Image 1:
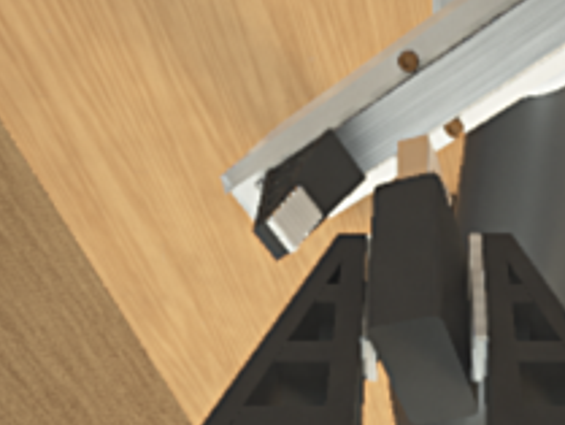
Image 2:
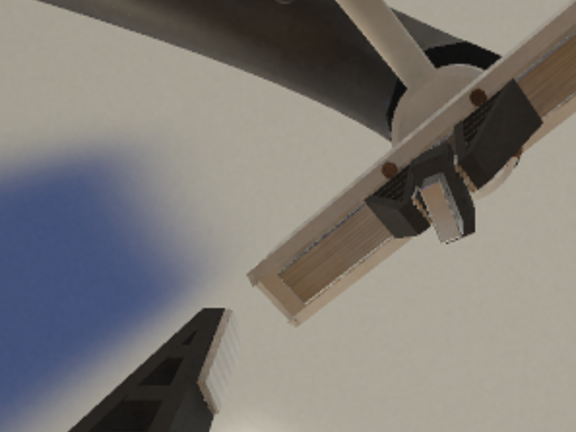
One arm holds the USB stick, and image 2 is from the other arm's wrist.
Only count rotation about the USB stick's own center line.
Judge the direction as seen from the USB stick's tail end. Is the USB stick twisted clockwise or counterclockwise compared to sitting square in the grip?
counterclockwise
